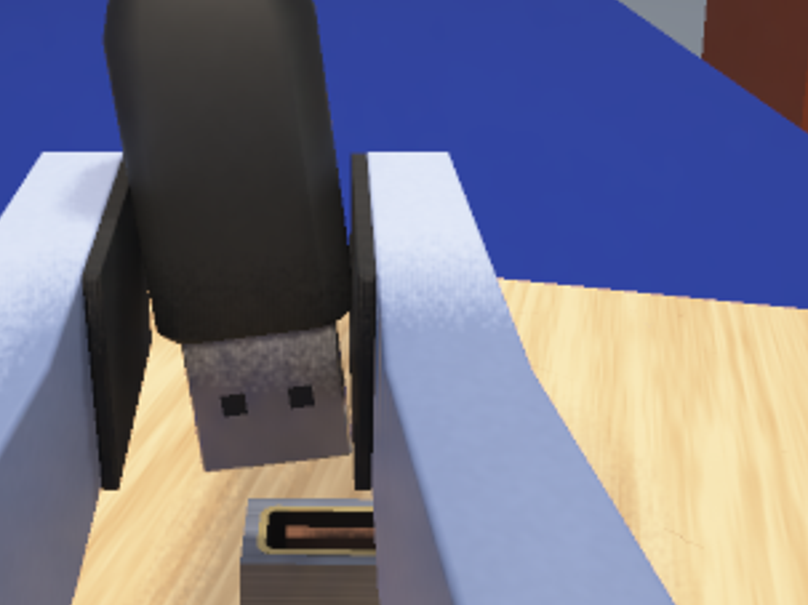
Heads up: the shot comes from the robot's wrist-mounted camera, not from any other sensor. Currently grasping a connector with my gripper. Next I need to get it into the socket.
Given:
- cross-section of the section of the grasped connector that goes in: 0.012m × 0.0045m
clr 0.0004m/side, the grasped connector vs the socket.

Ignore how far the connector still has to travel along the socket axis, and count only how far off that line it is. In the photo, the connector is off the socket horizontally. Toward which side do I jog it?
The right side
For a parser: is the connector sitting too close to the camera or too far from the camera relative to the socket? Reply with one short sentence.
It is too close to the camera.
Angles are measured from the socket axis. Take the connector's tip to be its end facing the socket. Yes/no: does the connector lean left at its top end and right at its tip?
yes
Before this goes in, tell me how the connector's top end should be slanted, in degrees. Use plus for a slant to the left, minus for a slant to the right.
-8°
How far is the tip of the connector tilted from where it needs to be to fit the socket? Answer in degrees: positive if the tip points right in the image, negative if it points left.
+8°
